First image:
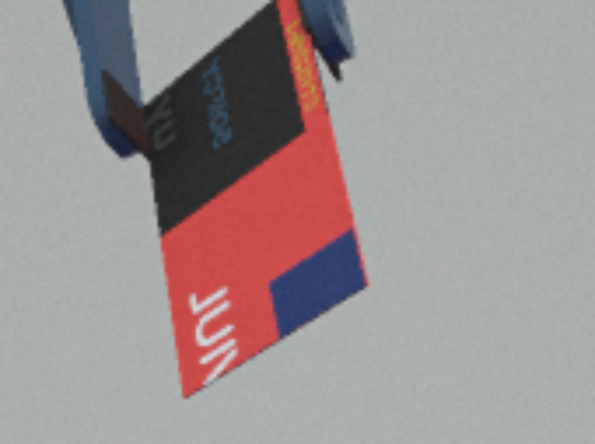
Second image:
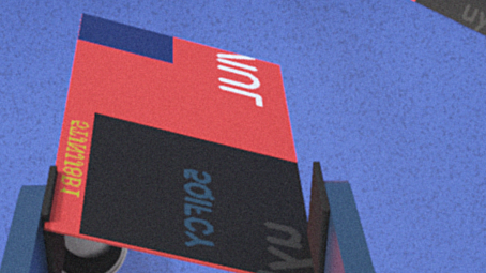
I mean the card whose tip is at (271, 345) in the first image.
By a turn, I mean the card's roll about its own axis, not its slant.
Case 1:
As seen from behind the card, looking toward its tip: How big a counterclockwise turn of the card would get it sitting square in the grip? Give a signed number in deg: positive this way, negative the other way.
18
